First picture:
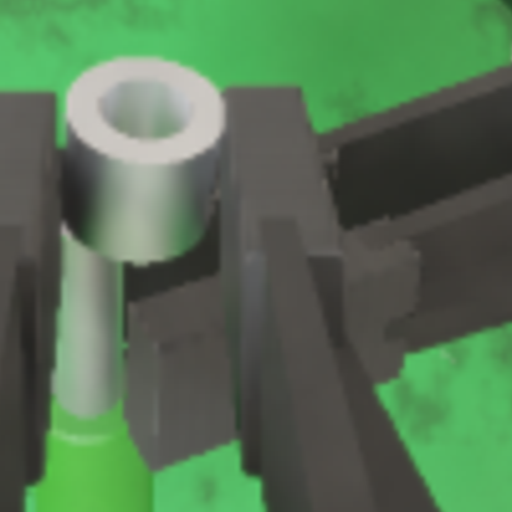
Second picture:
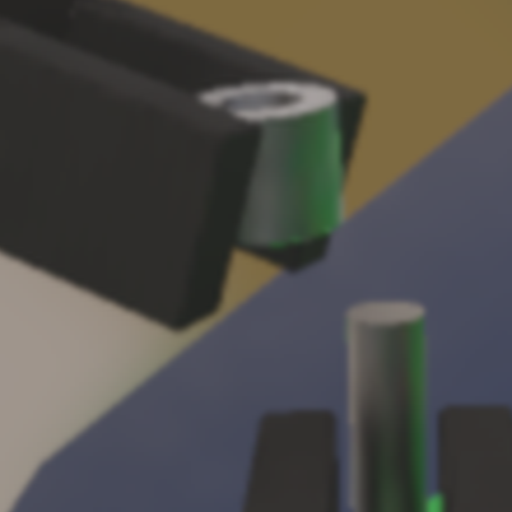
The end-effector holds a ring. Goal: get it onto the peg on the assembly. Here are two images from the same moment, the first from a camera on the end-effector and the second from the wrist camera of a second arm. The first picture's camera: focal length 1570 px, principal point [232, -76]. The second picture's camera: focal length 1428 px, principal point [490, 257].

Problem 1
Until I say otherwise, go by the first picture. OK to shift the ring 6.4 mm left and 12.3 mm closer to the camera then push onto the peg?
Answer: Not yet. That move goes the wrong way. Tilt the ring's back end 5° left, pivoting on its leading end. Move the ring 6.4 mm left and 12.3 mm farther from the camera. Then guide it straight on.
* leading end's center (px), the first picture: [134, 208]
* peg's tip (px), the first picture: [82, 211]
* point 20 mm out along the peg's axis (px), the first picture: [77, 92]
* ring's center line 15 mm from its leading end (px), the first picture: [145, 111]
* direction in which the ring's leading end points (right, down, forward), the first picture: [-0.12, 0.83, 0.55]
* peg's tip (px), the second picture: [385, 312]
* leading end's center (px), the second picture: [272, 222]
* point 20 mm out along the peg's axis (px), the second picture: [382, 157]
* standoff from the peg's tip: 12.2 mm
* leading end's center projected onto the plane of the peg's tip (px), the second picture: [275, 317]
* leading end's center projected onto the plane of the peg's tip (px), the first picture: [135, 280]
